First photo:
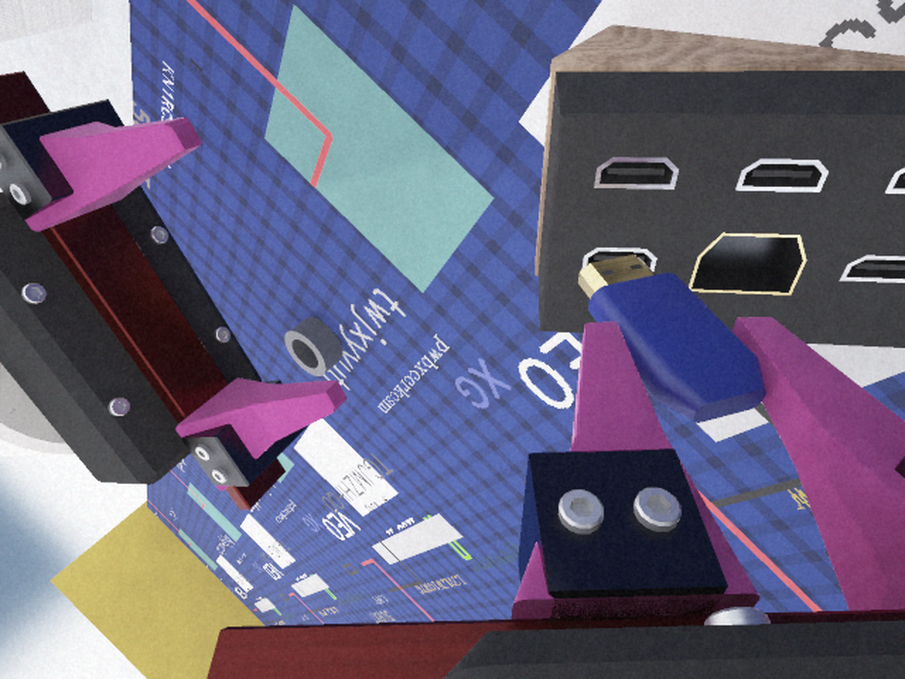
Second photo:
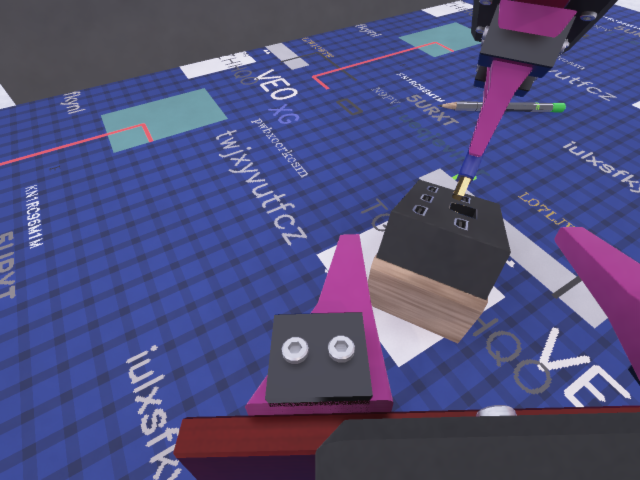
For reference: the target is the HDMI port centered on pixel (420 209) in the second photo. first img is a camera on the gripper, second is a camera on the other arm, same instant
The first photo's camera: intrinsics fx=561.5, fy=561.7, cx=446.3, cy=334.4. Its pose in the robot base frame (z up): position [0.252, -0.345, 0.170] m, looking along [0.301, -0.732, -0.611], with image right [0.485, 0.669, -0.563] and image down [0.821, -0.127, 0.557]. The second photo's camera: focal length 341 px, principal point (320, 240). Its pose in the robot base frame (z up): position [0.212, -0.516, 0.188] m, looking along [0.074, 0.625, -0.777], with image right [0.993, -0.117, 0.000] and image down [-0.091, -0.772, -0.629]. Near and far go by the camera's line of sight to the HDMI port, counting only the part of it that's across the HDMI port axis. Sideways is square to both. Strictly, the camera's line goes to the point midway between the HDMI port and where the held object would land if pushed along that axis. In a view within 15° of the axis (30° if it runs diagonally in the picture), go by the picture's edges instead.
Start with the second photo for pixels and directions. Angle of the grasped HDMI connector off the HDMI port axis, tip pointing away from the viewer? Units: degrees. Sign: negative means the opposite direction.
-22
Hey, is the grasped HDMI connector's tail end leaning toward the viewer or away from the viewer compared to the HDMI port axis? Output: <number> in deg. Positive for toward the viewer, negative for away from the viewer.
-22
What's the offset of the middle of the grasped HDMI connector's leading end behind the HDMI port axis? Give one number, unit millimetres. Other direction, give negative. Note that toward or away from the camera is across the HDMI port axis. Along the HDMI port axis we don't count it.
-4.6
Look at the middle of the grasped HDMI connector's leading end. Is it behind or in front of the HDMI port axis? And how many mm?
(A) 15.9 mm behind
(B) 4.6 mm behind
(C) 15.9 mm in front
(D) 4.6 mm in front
D
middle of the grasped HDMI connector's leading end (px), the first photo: (610, 267)
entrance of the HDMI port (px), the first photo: (636, 173)
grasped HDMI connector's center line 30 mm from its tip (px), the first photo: (695, 366)
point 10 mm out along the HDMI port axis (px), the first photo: (644, 196)
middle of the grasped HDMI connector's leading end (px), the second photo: (456, 197)
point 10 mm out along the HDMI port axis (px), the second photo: (426, 191)
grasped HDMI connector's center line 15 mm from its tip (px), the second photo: (469, 168)
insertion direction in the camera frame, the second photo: [-0.21, 0.88, 0.43]
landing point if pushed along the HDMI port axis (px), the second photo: (447, 221)
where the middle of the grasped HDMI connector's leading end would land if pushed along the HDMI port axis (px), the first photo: (603, 234)
